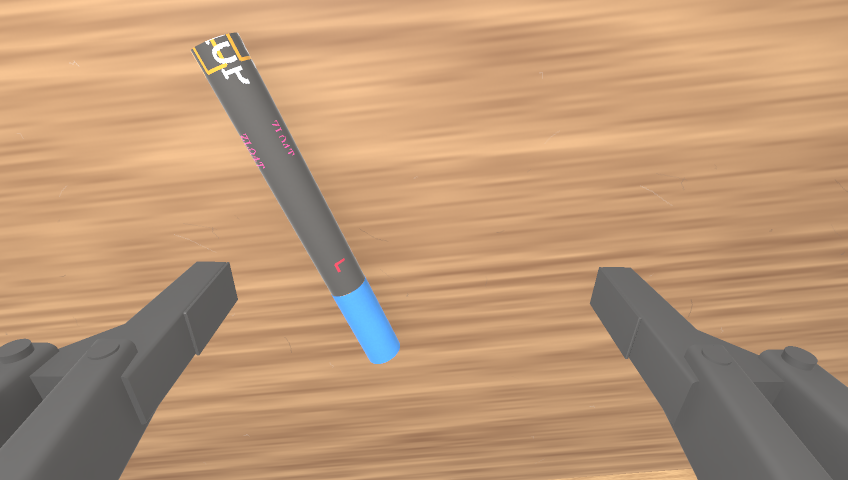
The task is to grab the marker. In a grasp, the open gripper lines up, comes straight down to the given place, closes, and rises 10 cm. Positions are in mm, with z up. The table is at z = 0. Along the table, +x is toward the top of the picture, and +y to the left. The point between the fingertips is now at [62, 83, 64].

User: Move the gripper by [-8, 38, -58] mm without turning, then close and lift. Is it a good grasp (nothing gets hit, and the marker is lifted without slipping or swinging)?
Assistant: Yes.

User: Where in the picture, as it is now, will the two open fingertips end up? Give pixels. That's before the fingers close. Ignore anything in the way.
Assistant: [203, 218] and [440, 222]

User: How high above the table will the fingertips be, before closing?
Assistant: 6 mm
